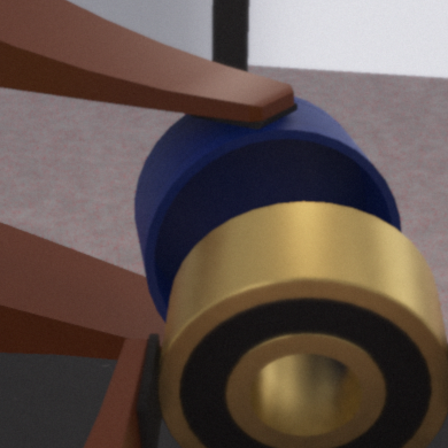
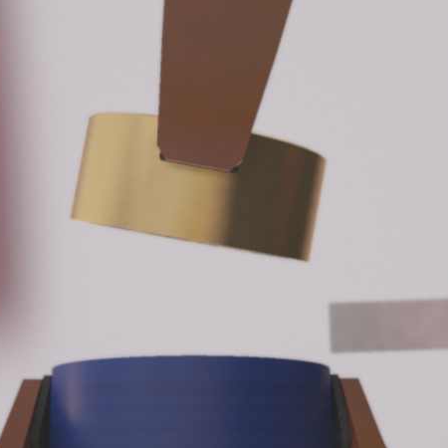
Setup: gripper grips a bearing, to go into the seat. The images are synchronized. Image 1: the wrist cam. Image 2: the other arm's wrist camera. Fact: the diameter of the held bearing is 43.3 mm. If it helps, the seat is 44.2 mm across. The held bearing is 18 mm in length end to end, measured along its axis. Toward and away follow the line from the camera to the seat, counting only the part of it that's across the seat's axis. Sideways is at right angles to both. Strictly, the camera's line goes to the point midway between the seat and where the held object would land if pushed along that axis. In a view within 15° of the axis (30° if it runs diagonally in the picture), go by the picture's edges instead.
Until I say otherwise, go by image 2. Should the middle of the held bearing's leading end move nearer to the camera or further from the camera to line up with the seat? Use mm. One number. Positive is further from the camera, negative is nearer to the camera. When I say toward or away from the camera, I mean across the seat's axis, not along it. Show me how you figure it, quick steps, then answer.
Image 2: leading end at (189, 240), seat at (191, 370)
Image 1: leading end at (304, 313), seat at (277, 253)
Let g be the gap along the axis, d the offset away from image 2's camera, and s the offset to the right in image 2
s ≈ -0.3 mm
In image 2 it looks 22.9 mm out along the axis: 1.0 g - 0.09 d = 22.9
In image 1 it looks -0.1 mm across the axis (right is positive): 0.94 d - 0.35 s = -0.1
Solving: g = 22.9 mm, d = -0.2 mm
Final answer: 0.2

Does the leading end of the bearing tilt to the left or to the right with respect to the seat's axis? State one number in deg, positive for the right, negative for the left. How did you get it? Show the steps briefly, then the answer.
Leading end at (189, 240)
10 mm back along its center line: (199, 186)
If it were straight, that would be at (189, 187)
The difference has a component of 9.8 px to the right
At about 5.51 px/mm, that's 9.8 / 5.51 = 1.8 mm
Its tail end leans asin(1.8 / 10) = 10° that way, so its leading end points to the left
Final answer: -10

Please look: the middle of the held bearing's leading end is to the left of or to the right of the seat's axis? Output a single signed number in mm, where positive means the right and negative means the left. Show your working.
Leading end at (189, 240), seat at (191, 370)
Gap along the axis ≈ 23.0 mm
Pushed straight in, it lands at (189, 370)
Its miss has a component of 1.9 px to the left
Scale that way ≈ 5.78 px/mm
Offset = 1.9 / 5.78 = 0.3 mm
Final answer: -0.3

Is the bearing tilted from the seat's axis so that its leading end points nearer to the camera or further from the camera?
Further
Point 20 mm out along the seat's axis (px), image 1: (302, 306)
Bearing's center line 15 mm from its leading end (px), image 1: (305, 379)
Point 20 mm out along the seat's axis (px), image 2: (191, 257)
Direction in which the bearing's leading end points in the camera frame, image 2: [-0.18, 0.98, -0.04]
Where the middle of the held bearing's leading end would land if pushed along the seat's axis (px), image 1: (275, 252)

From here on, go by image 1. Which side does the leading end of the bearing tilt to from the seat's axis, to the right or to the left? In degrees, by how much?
Right, 16°

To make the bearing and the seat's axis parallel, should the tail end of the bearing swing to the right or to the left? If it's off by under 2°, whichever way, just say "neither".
Right

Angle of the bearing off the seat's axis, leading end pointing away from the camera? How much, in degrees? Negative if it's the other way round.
-5

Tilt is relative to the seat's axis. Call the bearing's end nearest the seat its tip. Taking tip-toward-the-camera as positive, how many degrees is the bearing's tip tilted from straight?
5 degrees

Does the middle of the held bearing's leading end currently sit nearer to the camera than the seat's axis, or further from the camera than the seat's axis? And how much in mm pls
Nearer, 0.4 mm
